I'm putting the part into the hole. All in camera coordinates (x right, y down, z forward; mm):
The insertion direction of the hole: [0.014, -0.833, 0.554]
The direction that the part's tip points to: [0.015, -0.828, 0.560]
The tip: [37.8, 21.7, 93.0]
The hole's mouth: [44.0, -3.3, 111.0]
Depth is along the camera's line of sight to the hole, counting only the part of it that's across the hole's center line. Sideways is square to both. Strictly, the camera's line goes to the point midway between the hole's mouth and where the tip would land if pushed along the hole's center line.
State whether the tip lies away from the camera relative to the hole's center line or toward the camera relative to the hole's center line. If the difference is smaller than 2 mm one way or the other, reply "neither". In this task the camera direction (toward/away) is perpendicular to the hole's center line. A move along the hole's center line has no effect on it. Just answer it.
toward
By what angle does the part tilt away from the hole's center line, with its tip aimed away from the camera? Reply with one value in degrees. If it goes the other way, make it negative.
0.4
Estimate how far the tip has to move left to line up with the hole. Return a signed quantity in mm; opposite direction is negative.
-4.7
